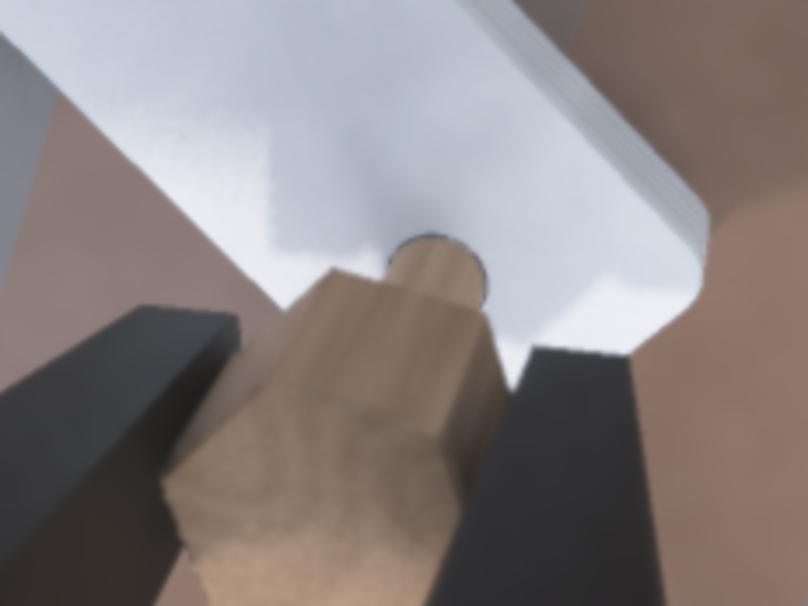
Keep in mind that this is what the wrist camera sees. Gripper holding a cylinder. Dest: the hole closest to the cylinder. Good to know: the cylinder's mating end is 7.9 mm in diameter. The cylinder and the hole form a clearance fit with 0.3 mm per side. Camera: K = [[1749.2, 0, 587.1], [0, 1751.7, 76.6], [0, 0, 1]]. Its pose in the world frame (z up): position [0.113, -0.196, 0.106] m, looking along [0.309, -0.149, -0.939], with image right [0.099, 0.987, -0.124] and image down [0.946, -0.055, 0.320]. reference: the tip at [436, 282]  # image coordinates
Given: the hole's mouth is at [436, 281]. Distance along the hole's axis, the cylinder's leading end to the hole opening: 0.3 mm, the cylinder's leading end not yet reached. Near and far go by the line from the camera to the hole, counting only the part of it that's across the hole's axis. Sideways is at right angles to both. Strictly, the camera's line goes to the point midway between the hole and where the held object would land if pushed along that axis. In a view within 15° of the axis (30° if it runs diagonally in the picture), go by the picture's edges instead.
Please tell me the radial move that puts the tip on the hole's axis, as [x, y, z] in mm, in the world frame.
[0.1, 0.0, 0.0]
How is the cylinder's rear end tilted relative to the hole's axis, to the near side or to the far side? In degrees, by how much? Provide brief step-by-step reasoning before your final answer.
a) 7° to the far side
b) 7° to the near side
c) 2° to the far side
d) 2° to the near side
Tip at [436, 282]
30 mm back along its center line: [336, 498]
If it were straight, that would be at [339, 484]
The difference has a component of 13.9 px to the far side
At about 13.25 px/mm, that's 13.9 / 13.25 = 1.0 mm
Its rear end leans asin(1.0 / 30) = 2° that way, so its tip points to the near side
Answer: c
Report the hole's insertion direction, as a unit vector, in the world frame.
[0.00, 0.00, -1.00]
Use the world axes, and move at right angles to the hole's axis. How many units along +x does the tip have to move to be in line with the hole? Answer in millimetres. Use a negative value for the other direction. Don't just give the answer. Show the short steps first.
Move right ≈ 0.0 mm, along [0.51, 0.86, 0.00]
Move to the far side ≈ 0.1 mm, along [0.86, -0.51, 0.00]
x: 0.0 × 0.51 + 0.1 × 0.86 = 0.1 mm
Answer: 0.1
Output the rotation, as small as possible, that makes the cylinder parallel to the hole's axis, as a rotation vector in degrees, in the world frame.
[-1, -2, 0]
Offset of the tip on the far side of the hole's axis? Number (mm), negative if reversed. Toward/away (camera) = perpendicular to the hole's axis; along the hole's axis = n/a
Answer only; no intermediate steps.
-0.1
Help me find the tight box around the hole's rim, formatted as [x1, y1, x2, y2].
[386, 233, 487, 328]
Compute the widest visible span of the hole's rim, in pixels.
105 px
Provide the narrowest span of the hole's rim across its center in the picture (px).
93 px
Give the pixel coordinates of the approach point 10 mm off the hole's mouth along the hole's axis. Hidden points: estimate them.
[409, 339]
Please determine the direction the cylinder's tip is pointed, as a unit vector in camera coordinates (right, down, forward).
[0.13, -0.35, 0.93]
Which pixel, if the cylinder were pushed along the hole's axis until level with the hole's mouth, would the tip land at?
[436, 280]
